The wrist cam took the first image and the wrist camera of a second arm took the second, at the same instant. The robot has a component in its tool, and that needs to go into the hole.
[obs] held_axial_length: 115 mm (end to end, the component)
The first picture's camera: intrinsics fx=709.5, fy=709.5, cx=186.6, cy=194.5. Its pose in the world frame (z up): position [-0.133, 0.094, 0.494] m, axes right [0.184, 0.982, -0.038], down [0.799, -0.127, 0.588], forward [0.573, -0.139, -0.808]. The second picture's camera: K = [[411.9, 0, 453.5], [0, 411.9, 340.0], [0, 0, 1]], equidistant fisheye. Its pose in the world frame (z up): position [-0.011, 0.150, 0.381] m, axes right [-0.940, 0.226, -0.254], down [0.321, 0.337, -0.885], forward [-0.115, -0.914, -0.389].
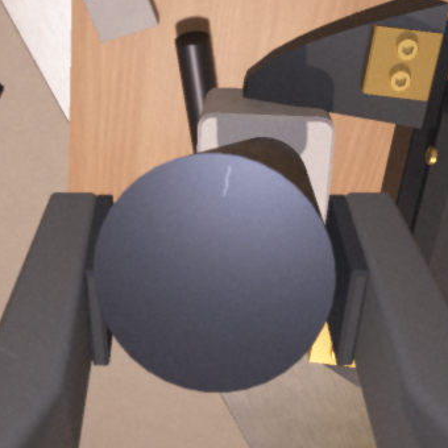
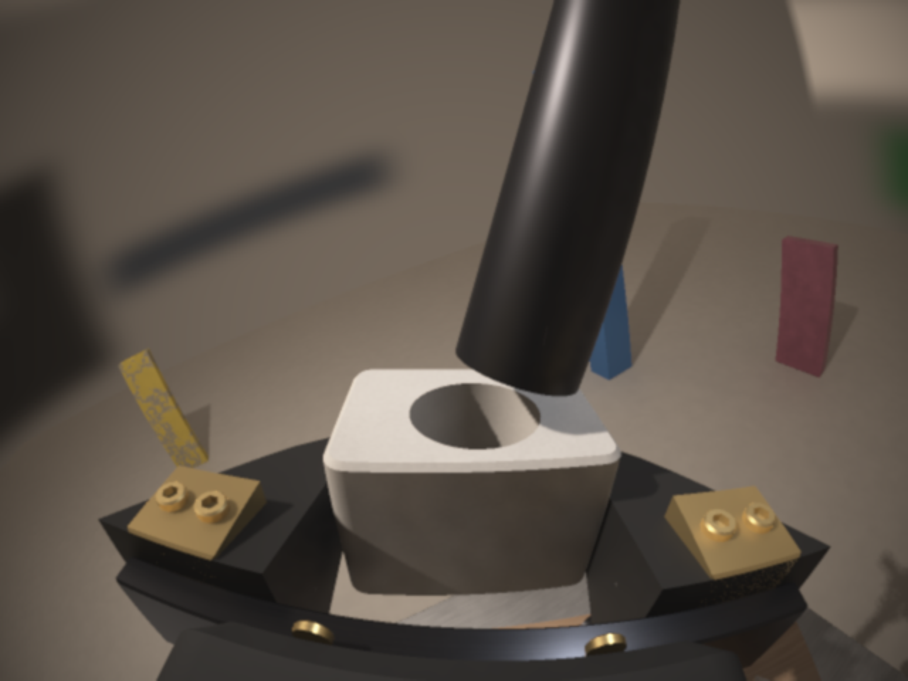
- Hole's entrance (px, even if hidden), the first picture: (269,200)
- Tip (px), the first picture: (262,182)
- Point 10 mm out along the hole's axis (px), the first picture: (269,214)
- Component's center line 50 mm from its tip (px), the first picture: (250,203)
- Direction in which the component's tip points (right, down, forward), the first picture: [0.15, -0.09, 0.98]
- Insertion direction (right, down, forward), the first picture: [0.09, -0.35, 0.93]
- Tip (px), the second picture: (517,367)
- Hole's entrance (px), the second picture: (475,411)
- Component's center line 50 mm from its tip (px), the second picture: (595,99)
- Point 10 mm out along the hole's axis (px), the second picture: (477,360)
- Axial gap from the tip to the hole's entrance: 8 mm
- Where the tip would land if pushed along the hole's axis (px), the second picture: (514,404)
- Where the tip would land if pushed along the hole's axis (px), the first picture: (261,173)
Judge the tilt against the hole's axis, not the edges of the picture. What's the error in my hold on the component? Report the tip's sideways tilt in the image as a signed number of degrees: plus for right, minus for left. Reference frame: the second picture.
-14°
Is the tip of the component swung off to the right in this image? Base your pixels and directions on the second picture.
No.
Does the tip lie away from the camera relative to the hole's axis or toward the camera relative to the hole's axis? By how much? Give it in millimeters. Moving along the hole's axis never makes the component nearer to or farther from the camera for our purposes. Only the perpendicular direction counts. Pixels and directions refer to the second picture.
Away, 4 mm
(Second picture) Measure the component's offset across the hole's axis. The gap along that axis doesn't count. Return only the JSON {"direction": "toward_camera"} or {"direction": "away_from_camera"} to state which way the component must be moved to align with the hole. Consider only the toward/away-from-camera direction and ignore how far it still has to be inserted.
{"direction": "toward_camera"}
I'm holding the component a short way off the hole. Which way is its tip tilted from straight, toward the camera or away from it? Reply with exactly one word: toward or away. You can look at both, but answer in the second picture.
toward
